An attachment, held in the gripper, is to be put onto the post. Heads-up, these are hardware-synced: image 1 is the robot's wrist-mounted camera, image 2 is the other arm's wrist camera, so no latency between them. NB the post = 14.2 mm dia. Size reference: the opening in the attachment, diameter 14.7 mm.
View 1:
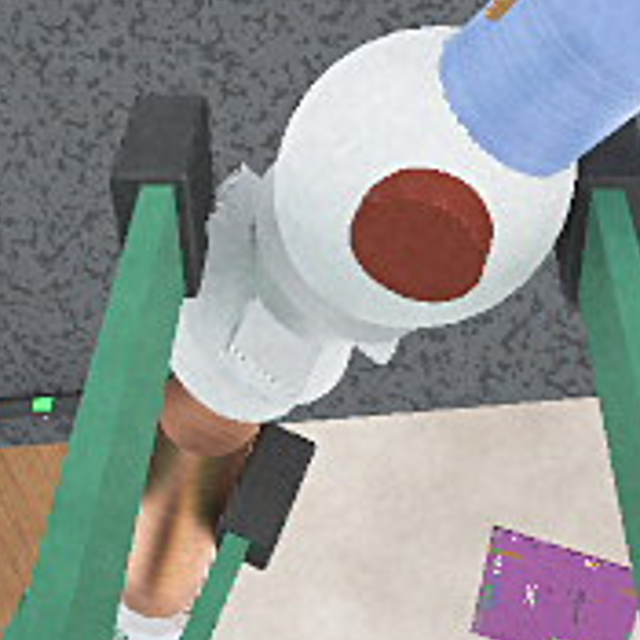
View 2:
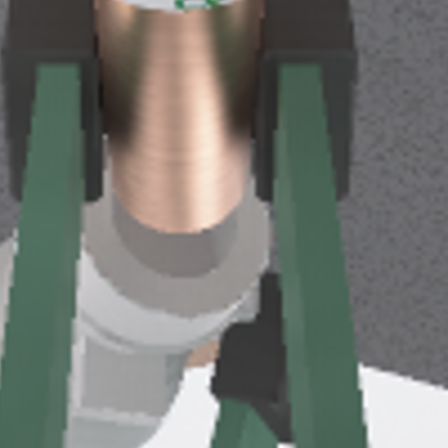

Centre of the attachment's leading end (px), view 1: (238, 334)
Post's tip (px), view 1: (208, 408)
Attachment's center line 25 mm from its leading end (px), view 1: (341, 245)
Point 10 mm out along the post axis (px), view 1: (222, 364)
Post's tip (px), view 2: (179, 166)
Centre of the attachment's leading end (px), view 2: (174, 213)
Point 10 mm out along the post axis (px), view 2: (180, 209)
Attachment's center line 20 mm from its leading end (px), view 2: (117, 284)
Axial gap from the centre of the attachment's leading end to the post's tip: 14.8 mm
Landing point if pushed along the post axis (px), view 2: (173, 150)
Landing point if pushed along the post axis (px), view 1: (217, 400)

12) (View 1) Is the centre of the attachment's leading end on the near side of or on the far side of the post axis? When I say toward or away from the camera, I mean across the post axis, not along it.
Far side

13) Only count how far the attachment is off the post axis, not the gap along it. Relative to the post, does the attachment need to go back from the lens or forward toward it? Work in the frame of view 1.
Forward toward the lens, 1.6 mm.

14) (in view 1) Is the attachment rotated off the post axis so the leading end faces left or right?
Left

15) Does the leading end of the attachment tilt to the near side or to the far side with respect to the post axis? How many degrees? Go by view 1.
4° to the far side

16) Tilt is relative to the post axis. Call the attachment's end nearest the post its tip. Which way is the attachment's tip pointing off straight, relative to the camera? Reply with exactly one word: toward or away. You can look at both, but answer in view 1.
away
